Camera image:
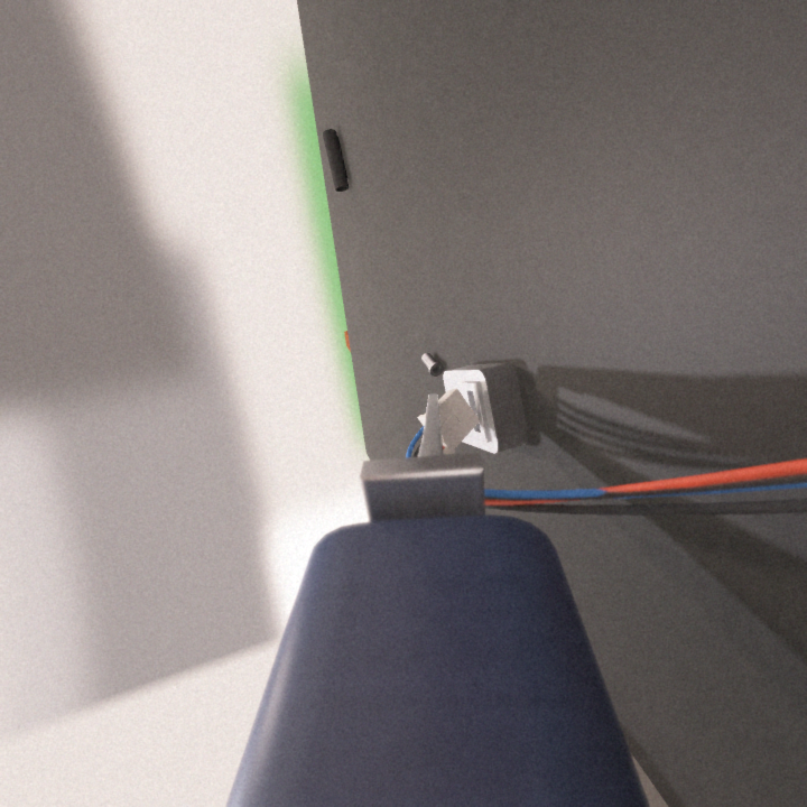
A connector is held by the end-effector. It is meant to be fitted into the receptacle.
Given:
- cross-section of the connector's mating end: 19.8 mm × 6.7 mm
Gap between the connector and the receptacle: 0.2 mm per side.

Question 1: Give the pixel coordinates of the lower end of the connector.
(464, 405)
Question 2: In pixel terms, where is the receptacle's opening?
(473, 411)
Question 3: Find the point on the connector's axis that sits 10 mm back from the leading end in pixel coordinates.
(451, 419)
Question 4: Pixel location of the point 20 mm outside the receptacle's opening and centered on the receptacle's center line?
(434, 421)
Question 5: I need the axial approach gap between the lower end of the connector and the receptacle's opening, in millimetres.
5
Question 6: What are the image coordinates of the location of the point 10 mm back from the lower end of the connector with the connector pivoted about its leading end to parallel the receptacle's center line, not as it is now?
(445, 410)
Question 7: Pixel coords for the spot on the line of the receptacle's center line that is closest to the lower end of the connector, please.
(464, 414)
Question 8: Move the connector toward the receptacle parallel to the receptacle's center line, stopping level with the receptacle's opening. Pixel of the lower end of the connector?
(474, 402)
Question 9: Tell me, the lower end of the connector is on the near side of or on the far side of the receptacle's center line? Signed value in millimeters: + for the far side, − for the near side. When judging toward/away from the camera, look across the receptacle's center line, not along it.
-3
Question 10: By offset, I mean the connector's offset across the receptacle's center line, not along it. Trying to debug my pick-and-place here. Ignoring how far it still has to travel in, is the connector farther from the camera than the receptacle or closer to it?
Closer
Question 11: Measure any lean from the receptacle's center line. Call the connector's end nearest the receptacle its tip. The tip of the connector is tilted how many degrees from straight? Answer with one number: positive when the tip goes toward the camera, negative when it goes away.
-11°
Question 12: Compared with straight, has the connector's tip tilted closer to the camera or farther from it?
Farther from the camera.
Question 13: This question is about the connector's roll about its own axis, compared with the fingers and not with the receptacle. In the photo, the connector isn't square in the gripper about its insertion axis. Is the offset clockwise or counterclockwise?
Counterclockwise
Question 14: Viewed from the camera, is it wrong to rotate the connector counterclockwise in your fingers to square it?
Yes
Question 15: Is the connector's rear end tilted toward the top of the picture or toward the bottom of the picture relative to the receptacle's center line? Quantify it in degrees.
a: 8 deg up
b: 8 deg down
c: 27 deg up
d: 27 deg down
d
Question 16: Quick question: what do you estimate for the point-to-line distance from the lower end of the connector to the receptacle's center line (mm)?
5
